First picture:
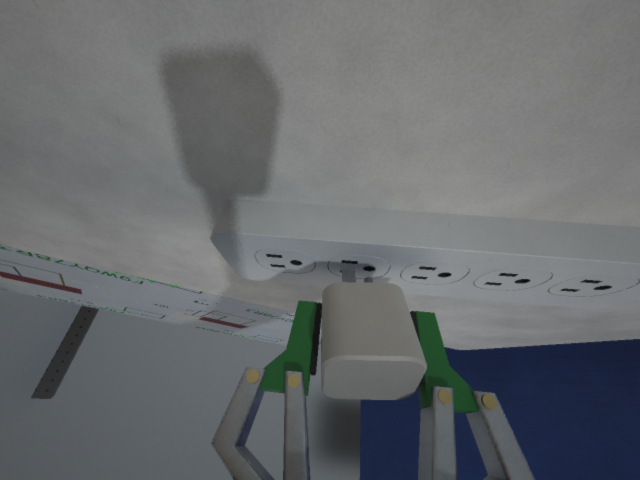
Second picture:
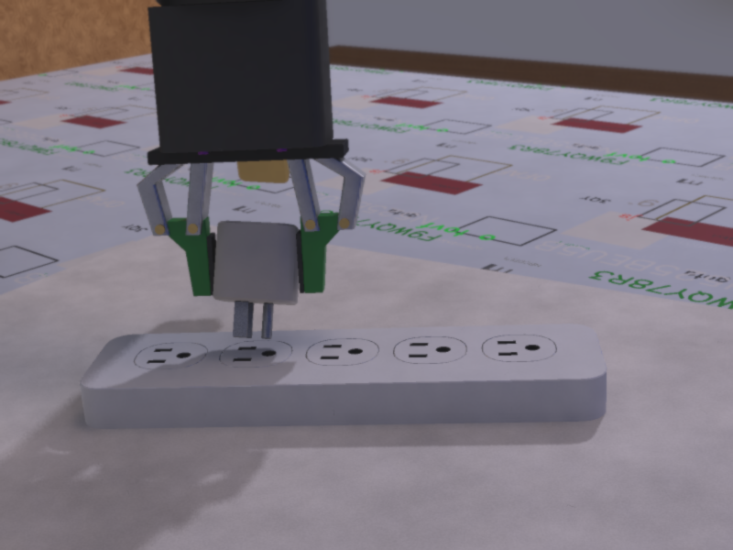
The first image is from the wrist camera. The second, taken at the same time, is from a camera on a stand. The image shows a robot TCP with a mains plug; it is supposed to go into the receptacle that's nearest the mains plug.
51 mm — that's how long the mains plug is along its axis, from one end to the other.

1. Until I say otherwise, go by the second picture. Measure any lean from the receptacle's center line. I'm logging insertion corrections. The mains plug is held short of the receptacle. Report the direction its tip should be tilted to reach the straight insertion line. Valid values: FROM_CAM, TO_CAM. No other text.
FROM_CAM
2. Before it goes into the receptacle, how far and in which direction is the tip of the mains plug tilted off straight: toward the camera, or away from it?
23° toward the camera
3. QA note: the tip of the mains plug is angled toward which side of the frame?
Left
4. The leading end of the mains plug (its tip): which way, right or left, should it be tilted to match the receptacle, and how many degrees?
Right, 9°
